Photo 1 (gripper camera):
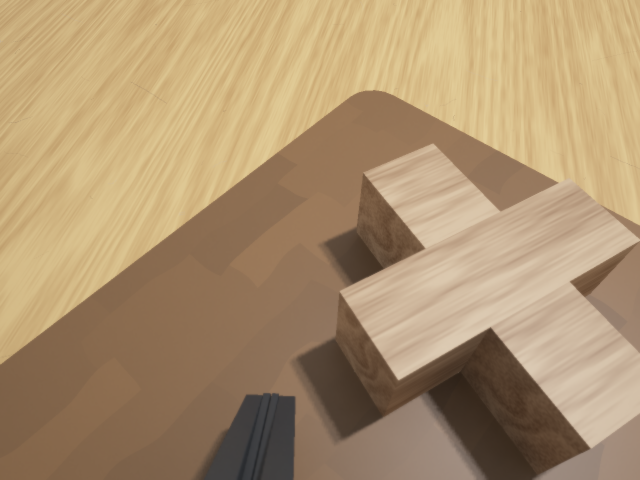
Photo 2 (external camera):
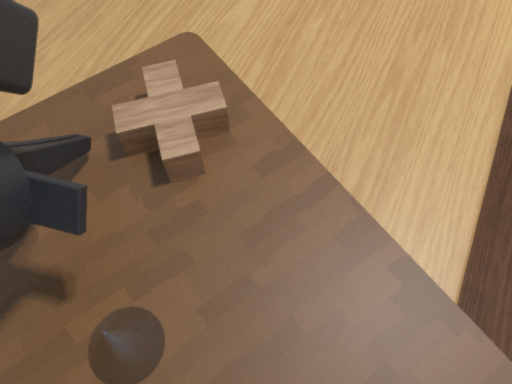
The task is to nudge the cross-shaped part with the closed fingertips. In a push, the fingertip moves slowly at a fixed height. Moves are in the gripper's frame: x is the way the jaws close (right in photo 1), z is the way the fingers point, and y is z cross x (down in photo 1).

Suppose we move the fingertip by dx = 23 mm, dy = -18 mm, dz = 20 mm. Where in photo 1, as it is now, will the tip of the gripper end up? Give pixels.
[372, 306]

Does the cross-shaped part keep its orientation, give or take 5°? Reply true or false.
false

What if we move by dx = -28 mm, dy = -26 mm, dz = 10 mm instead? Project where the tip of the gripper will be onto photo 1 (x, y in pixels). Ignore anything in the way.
[156, 282]
